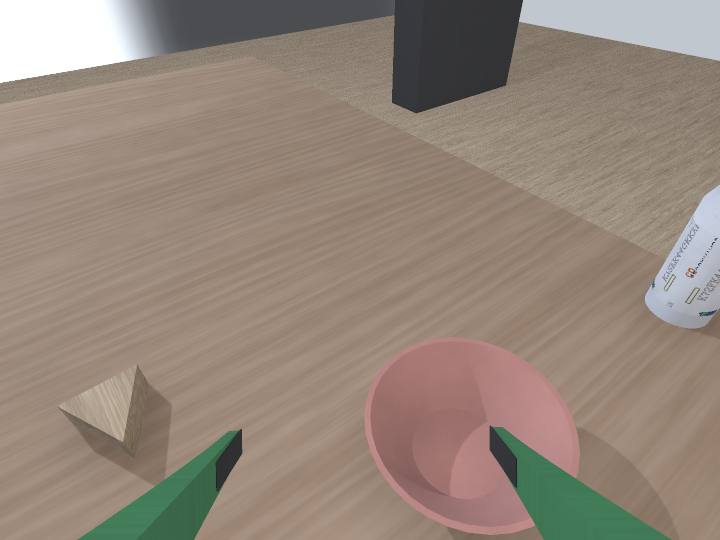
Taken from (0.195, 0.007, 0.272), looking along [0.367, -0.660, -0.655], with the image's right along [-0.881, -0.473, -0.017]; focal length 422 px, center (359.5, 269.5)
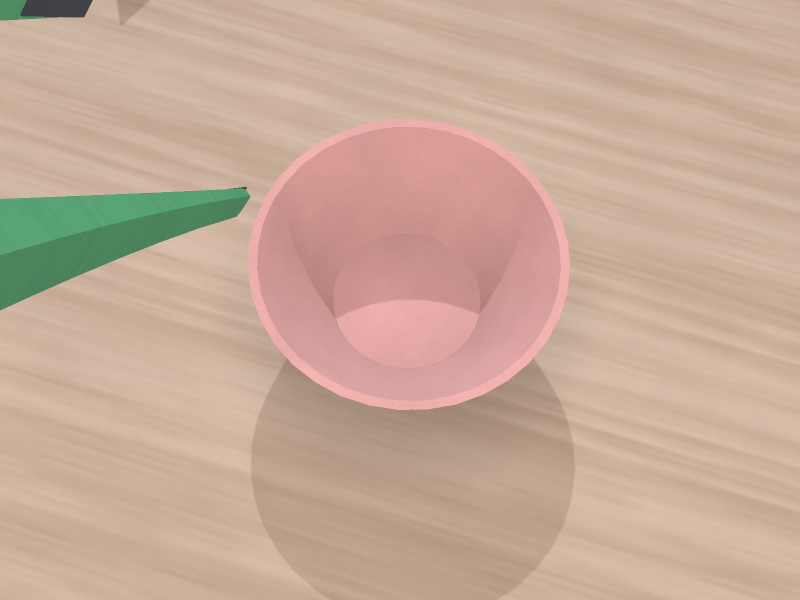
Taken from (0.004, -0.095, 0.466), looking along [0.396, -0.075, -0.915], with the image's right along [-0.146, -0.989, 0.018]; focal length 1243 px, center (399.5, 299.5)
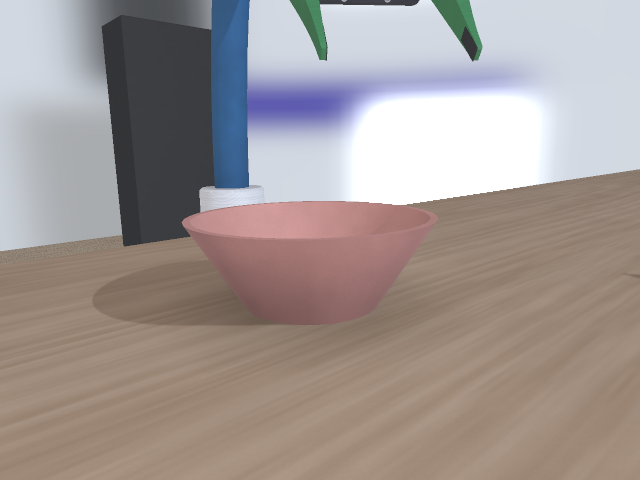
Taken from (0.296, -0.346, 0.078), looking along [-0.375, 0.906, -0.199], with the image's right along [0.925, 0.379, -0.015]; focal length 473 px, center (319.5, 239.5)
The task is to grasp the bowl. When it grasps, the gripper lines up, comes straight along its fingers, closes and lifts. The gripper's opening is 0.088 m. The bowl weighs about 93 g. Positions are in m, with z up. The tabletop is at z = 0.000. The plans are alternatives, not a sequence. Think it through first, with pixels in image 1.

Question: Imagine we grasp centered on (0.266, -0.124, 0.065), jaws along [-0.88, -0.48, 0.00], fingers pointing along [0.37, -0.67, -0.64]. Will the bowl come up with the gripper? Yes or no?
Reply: Open fingertips: (289, 371) and (439, 368)
Their height above the table: 0.065 m
Way in: clear.
Between the pads: nothing. They close 0.024 m to the side of it.
Answer: No

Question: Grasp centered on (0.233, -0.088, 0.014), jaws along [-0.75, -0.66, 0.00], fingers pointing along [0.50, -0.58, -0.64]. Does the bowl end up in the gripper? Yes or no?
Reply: Open fingertips: (311, 508) and (457, 472)
Their height above the table: 0.014 m
Way in: a finger hits the bowl at (499, 530).
Answer: No
